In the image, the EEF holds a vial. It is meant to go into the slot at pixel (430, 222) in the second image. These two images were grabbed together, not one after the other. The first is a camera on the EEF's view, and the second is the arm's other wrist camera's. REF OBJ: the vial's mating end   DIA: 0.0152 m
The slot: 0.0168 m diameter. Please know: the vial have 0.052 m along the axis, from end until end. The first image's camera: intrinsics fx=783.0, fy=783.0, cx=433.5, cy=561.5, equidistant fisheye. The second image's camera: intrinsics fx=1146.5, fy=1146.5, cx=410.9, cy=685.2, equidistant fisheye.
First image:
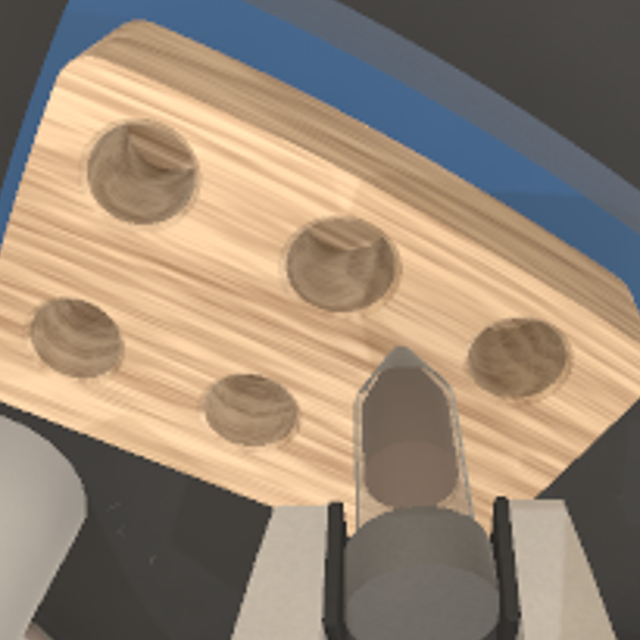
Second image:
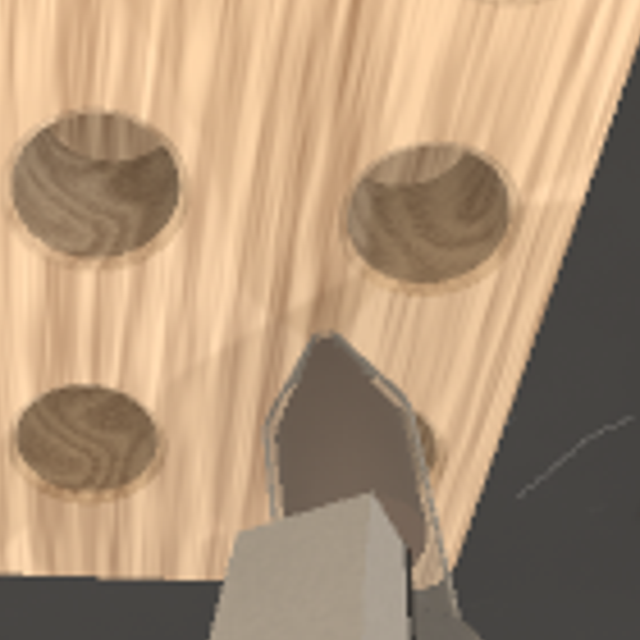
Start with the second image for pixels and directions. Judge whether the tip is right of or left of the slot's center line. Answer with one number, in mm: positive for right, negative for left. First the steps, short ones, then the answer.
Tip at (325, 344), slot at (430, 222)
Gap along the axis ≈ 1.2 mm
Pushed straight in, it lands at (325, 337)
Its miss has a component of 124.9 px left
Scale that way ≈ 9.6 px/mm
Offset = 124.9 / 9.6 = 13.0 mm
=> -13.0
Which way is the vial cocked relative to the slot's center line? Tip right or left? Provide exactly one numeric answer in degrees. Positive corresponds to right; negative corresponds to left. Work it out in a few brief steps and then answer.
Tip at (325, 344)
20 mm back along its center line: (346, 475)
If it were straight, that would be at (340, 470)
The difference has a component of 5.2 px right
At about 10.5 px/mm, that's 5.2 / 10.5 = 0.5 mm
Its tail end leans asin(0.5 / 20) = 1° that way, so its tip points left
=> -1
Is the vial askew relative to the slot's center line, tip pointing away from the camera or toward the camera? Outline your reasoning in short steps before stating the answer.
If it were straight, the vial would be seen about 37° from end-on
It's seen about 39° from end-on
Its tail end leans 39 - 37 = 2° away from the camera, so its tip points toward the camera
=> toward
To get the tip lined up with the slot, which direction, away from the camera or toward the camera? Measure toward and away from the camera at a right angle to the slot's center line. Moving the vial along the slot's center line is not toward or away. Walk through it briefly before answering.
The second image: tip at (325, 344), slot at (430, 222)
The first image: tip at (400, 355), slot at (339, 270)
Let g be the gap along the axis, d the offset away from the second image's camera, and s the offset to the right in the second image
s ≈ -13.0 mm
In the second image it looks 9.9 mm out along the axis: 0.53 g + 0.84 d + 0.09 s = 9.9
In the first image it looks 11.5 mm across the axis (right is positive): 1.0 d + 0.06 s = 11.5
Solving: g = 1.4 mm, d = 12.3 mm
=> toward
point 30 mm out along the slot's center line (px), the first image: (325, 391)
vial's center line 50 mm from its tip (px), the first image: (422, 602)
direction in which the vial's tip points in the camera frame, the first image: [-0.08, -0.76, 0.64]
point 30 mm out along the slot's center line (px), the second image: (479, 409)
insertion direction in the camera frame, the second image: [-0.12, -0.81, 0.58]
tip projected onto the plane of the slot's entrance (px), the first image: (400, 351)
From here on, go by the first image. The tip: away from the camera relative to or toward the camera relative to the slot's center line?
away
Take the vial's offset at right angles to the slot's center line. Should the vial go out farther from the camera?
No
